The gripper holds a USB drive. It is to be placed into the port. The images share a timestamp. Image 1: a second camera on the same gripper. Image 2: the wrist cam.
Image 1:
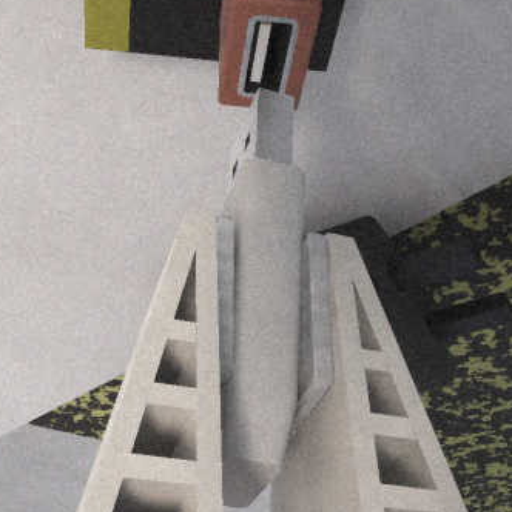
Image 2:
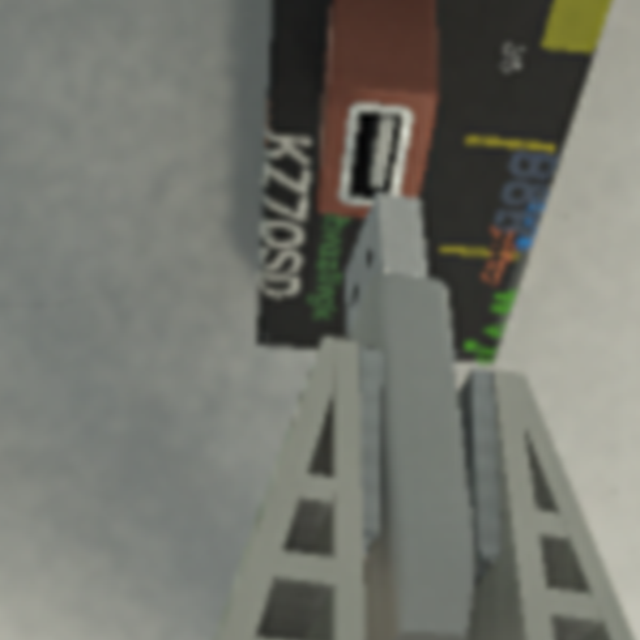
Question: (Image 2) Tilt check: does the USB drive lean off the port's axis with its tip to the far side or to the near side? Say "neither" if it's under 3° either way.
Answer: neither
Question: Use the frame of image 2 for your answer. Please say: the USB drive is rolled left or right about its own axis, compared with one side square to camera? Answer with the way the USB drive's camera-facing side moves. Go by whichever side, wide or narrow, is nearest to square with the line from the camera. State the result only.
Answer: Right
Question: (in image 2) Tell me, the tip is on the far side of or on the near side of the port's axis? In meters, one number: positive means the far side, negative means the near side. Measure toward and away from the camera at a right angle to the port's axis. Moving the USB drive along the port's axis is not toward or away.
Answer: 0.0001
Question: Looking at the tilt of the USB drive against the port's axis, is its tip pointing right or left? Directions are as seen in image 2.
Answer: Left
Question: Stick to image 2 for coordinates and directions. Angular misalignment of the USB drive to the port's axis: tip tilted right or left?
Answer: Left
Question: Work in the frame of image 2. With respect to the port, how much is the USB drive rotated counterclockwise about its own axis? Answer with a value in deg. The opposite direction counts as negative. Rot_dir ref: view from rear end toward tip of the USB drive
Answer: -9
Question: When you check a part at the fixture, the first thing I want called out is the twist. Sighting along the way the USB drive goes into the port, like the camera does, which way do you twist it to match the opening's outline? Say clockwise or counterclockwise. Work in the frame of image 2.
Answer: counterclockwise
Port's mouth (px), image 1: (267, 59)
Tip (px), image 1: (261, 123)
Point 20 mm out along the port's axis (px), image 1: (269, 179)
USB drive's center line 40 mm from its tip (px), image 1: (241, 420)
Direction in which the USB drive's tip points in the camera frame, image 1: [0.06, -0.86, 0.51]
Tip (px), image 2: (381, 237)
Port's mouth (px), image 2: (374, 157)
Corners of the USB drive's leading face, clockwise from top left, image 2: (376, 190), (420, 198), (386, 281), (344, 274)
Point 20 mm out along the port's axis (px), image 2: (372, 303)
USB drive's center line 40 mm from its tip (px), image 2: (405, 590)
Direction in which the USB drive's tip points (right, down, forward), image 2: [-0.06, -0.84, 0.54]
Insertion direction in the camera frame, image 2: [0.00, -0.85, 0.53]
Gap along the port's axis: 0.0113 m
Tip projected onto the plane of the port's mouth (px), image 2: (382, 158)
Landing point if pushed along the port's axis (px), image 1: (261, 58)
